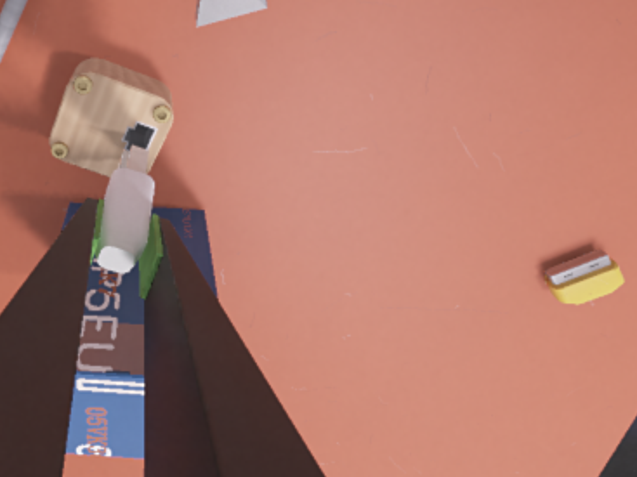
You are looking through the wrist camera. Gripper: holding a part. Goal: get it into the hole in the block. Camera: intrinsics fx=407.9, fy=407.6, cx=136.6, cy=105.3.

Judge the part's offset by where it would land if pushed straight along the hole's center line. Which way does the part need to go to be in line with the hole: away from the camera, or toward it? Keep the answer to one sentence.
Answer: It needs to go toward the camera.

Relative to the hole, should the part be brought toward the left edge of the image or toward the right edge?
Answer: It should be brought toward the right edge.

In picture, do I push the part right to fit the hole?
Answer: Yes

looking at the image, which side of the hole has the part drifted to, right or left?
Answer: left

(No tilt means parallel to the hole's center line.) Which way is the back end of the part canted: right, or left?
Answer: It's canted left.

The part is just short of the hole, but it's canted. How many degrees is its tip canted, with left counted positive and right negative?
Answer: -4°

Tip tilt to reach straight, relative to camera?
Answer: 4° away from the camera.
